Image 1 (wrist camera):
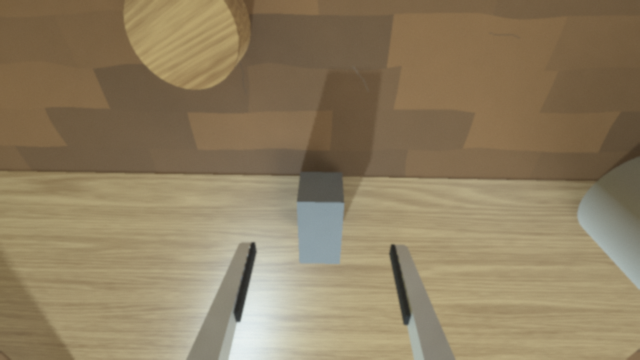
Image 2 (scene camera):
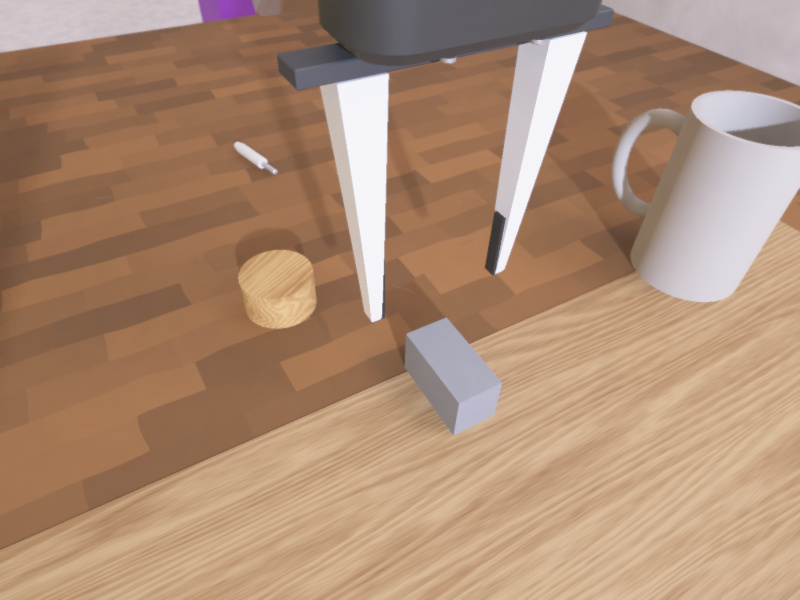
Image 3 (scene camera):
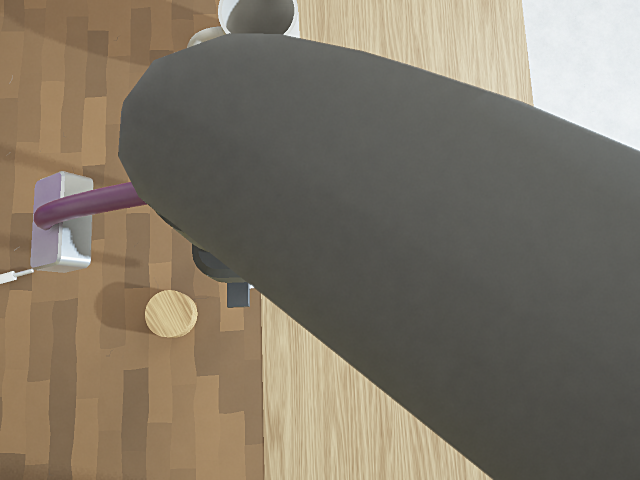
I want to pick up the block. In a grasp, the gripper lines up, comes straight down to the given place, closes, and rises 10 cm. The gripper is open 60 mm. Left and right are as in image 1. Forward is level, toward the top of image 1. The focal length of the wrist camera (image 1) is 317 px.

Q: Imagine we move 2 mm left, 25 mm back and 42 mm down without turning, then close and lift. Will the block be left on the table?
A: No.

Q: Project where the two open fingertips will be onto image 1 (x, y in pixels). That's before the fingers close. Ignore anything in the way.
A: (269, 222) and (369, 223)

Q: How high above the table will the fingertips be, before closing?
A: 11 mm
